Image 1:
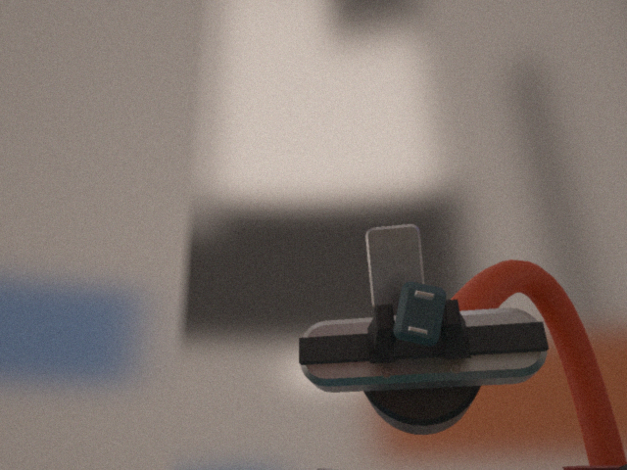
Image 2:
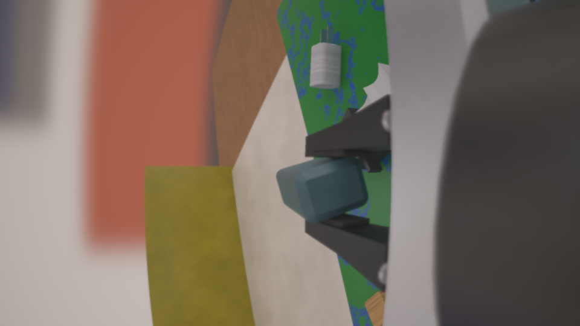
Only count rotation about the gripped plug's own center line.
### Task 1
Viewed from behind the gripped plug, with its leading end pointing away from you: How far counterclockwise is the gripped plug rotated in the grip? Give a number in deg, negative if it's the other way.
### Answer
17
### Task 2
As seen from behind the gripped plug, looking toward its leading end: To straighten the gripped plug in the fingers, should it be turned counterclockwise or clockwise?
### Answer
Clockwise
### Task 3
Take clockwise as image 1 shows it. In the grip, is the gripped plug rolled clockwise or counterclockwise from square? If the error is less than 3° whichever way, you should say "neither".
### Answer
Clockwise
